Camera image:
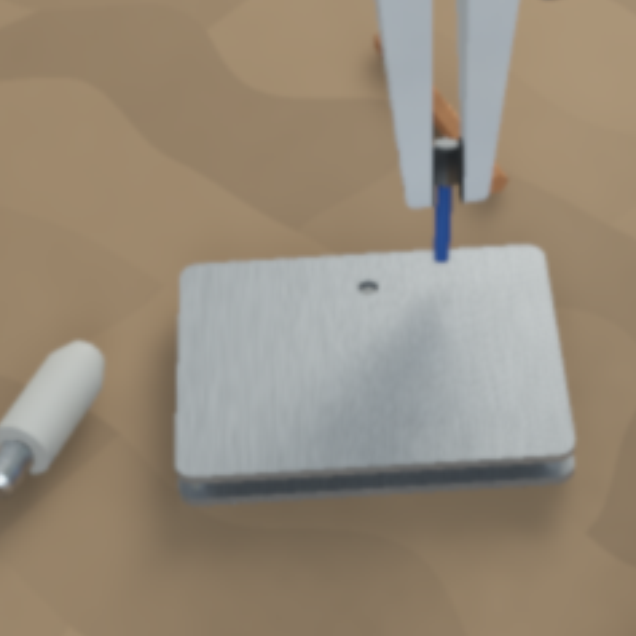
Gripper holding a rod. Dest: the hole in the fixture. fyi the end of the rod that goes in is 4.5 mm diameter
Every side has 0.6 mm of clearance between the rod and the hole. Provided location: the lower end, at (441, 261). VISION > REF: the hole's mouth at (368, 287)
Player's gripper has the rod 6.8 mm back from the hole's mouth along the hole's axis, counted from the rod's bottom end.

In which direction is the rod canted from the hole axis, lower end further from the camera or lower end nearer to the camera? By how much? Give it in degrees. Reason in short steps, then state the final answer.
If it were straight, the rod would be seen about 47° from end-on
It's seen about 68° from end-on
Its back end leans 68 - 47 = 21° further from the camera, so its lower end points nearer to the camera
So: nearer, 21°
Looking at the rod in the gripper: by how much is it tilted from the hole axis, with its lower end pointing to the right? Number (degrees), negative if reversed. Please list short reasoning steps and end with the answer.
Lower end at (441, 261)
30 mm back along its center line: (445, 157)
If it were straight, that would be at (439, 178)
The difference has a component of 7.3 px to the right
At about 3.75 px/mm, that's 7.3 / 3.75 = 1.9 mm
Its back end leans asin(1.9 / 30) = 4° that way, so its lower end points to the left
So: -4
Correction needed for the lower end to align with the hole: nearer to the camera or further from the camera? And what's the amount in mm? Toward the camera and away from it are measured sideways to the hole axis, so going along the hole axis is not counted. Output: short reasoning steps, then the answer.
Lower end at (441, 261), hole at (368, 287)
Gap along the axis ≈ 6.8 mm
Pushed straight in, it lands at (441, 279)
Its miss has a component of 6.2 px further from the camera
Scale that way ≈ 2.53 px/mm
Offset = 6.2 / 2.53 = 2.5 mm
So: nearer, 2.5 mm
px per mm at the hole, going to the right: 3.7
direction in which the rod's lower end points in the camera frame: [-0.03, 0.96, 0.29]
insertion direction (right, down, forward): [0.03, 0.79, 0.61]
